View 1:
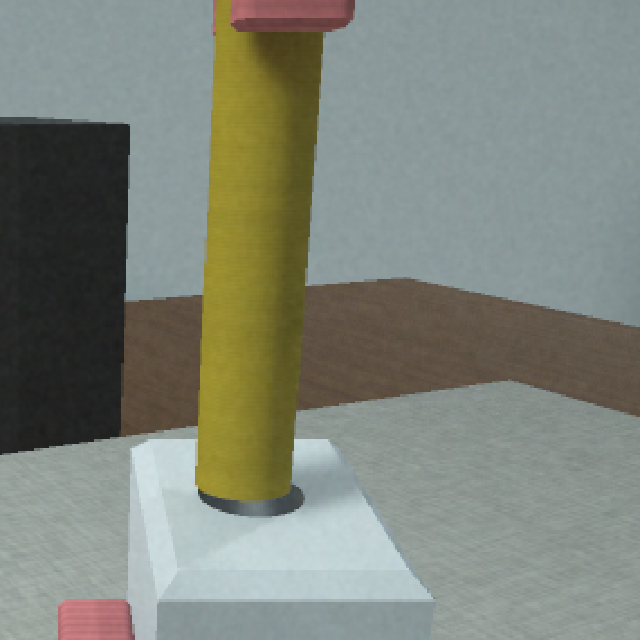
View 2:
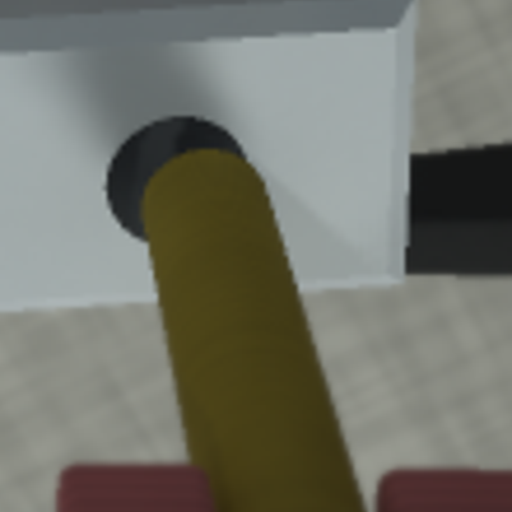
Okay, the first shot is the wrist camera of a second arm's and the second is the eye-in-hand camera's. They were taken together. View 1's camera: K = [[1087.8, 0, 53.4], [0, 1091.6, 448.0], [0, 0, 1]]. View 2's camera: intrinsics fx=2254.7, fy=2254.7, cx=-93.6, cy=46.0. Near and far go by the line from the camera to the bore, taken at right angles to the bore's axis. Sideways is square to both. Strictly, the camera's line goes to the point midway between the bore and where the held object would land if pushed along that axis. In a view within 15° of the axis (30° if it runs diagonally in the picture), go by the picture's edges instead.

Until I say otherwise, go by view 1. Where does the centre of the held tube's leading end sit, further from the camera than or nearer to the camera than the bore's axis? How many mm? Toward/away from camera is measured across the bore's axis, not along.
1.6 mm nearer
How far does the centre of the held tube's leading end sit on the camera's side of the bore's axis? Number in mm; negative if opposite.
1.6
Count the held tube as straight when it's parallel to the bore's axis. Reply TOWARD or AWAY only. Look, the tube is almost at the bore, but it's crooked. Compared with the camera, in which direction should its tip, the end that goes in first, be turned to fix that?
AWAY
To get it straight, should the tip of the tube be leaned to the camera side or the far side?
Lean it 4° to the far side.
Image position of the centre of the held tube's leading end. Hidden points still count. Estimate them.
(242, 484)
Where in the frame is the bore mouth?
(250, 493)
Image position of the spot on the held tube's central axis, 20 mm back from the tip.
(257, 239)
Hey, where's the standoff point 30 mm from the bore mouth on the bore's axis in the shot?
(278, 124)
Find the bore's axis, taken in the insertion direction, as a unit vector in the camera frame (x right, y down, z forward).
[0.00, 0.92, 0.38]
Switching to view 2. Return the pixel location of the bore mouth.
(177, 182)
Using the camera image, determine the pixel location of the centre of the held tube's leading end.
(205, 206)
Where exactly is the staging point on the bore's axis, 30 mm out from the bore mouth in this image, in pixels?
(280, 443)
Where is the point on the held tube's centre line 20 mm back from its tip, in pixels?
(246, 373)
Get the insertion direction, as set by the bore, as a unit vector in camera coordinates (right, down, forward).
[-0.06, -0.38, 0.92]
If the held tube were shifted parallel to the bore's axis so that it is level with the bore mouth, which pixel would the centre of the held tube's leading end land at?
(200, 195)
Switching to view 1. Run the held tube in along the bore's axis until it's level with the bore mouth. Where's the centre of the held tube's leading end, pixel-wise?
(241, 501)
